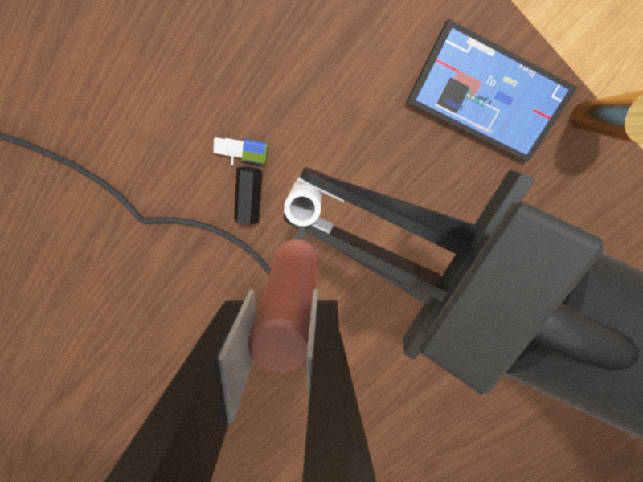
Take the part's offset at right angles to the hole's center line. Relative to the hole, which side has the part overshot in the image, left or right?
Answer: Right
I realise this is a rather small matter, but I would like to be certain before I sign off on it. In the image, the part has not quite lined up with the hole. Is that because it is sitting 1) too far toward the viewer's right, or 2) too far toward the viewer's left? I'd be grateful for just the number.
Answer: 1
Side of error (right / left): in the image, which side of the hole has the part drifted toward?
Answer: Right
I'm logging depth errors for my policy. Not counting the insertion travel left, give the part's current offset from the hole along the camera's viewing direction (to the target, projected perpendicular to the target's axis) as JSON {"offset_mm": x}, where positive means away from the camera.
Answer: {"offset_mm": 6.1}
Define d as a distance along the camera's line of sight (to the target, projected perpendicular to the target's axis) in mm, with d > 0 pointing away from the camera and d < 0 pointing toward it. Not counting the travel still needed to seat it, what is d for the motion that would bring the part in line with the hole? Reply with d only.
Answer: -6.1
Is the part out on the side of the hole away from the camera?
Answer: Yes
